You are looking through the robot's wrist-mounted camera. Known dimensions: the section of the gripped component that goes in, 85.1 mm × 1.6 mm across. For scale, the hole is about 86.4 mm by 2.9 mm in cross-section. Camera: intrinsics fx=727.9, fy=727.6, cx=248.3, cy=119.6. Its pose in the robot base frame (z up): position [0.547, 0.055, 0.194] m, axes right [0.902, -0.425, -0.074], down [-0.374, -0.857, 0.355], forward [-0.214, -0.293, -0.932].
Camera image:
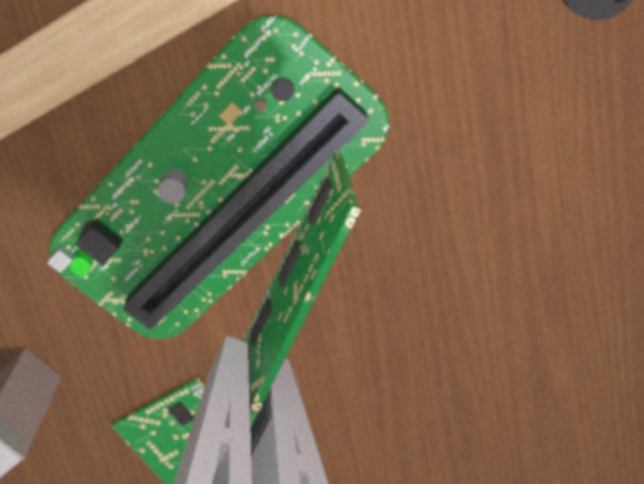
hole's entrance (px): [237, 221]
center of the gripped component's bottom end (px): [255, 321]
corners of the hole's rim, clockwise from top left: [142, 307], [337, 117], [345, 124], [150, 312]
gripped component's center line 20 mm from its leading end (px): [251, 369]
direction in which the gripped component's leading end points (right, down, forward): [0.04, -0.20, 0.98]
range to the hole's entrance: 21.1 cm
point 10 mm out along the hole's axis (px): [234, 238]
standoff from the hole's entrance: 0.0495 m
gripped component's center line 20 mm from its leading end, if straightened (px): [248, 383]
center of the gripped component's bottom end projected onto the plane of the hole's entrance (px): [266, 214]

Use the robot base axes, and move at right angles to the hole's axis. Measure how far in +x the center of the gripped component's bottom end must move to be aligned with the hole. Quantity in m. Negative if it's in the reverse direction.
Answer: -0.0086

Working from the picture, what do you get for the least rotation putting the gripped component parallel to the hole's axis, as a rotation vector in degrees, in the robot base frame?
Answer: [8, -5, 0]

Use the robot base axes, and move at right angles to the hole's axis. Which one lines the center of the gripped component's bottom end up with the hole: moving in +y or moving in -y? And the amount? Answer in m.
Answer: +y, 0.0014 m

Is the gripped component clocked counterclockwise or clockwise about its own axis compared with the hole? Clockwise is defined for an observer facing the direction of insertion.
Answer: counterclockwise

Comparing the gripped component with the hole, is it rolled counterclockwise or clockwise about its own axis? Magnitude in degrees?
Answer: counterclockwise, 18 degrees

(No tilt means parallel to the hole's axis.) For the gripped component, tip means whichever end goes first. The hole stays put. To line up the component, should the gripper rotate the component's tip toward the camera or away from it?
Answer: Rotate the tip 9° toward the camera.

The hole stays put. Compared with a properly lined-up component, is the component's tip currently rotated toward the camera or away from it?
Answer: The tip is rotated 9° away from the camera.

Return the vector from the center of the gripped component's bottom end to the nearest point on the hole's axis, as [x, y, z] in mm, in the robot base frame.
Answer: [-8.6, 1.4, 0.0]

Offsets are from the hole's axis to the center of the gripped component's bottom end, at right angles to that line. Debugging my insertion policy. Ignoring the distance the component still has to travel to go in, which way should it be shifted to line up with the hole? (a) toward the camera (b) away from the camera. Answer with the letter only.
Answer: b

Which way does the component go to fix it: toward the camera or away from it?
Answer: Away from the camera, 3.4 mm.

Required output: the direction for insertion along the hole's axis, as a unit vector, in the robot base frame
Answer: [0.00, 0.00, -1.00]
